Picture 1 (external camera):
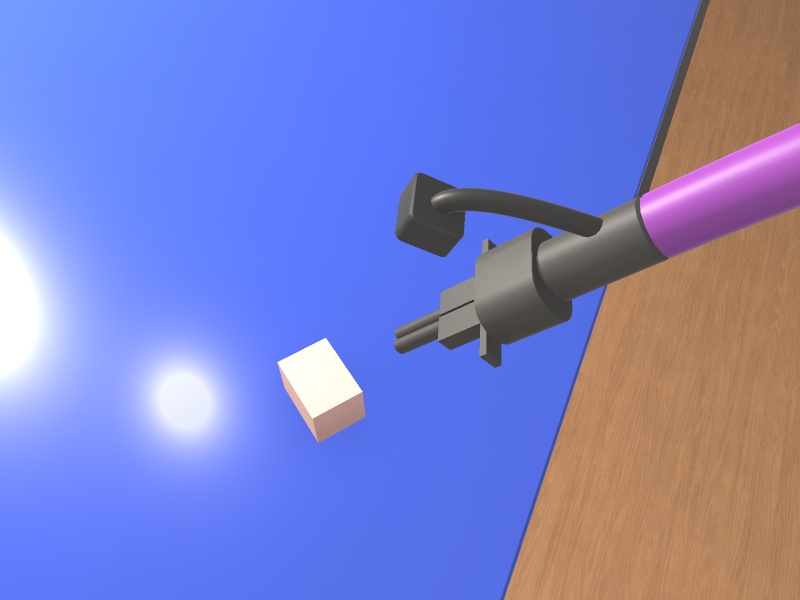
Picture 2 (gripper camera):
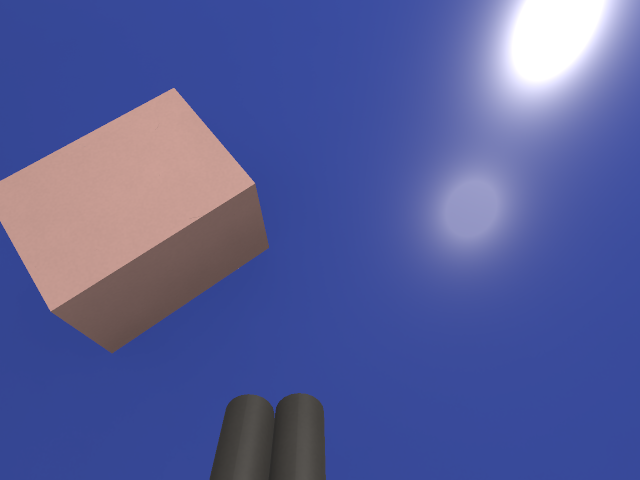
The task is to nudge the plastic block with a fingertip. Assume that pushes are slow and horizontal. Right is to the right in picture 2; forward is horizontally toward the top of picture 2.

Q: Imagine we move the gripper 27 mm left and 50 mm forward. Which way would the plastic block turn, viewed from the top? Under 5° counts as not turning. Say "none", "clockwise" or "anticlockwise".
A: anticlockwise
